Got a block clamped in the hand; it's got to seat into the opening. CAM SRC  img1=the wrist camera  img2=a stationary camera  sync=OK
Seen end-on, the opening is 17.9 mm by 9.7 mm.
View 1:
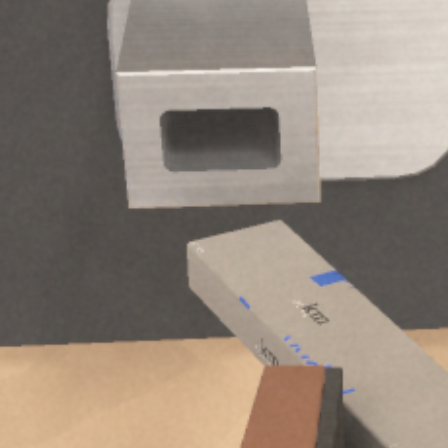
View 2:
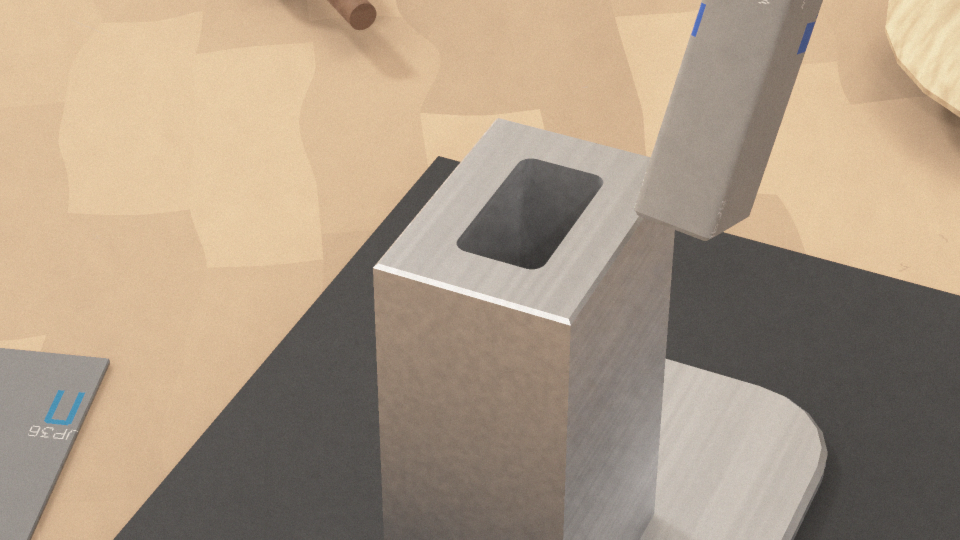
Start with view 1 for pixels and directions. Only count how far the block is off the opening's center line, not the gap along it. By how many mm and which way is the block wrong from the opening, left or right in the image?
2.3 mm right

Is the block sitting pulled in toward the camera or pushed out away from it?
Pushed out away from the camera, 16.7 mm.

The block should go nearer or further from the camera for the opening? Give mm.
Nearer, 16.7 mm.

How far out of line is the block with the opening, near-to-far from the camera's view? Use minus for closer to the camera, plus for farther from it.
+16.7 mm

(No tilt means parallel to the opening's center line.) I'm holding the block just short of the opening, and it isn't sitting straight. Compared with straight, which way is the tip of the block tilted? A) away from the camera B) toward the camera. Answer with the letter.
B

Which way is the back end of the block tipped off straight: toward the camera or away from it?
The back end is tipped away from the camera.

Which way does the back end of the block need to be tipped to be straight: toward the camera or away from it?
The back end needs to be tipped toward the camera.

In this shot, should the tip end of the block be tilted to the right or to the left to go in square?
It should be tilted to the right.

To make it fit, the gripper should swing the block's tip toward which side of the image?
Right
